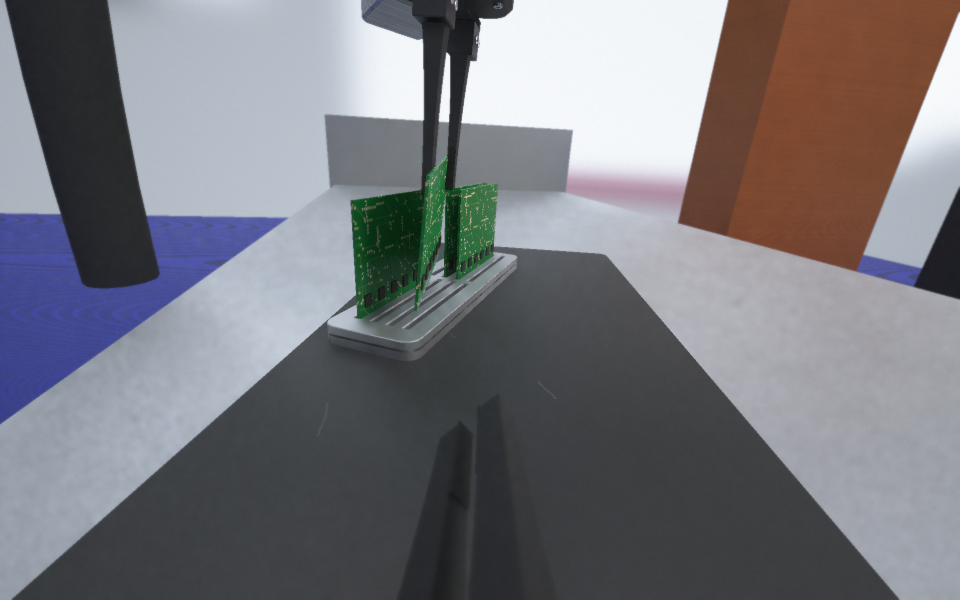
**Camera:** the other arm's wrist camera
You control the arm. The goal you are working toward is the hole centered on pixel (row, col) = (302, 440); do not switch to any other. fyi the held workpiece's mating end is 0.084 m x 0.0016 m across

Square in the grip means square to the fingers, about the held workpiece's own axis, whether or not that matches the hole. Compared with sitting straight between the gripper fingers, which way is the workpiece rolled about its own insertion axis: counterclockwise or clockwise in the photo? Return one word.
counterclockwise

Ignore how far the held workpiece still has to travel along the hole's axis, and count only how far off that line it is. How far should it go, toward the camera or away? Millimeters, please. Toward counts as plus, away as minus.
+4.0 mm

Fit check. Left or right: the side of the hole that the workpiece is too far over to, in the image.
Left

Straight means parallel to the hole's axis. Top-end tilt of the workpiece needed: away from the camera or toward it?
The top end needs tilting 6.1° away from the camera.

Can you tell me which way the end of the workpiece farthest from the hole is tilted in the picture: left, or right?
Right

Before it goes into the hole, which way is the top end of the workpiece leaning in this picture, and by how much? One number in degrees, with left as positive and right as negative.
-5.0°

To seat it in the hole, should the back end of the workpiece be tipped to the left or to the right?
left

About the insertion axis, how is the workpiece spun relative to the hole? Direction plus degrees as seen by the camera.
CCW 18.1°

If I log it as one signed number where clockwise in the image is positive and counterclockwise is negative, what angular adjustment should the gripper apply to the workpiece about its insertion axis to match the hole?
18.1°
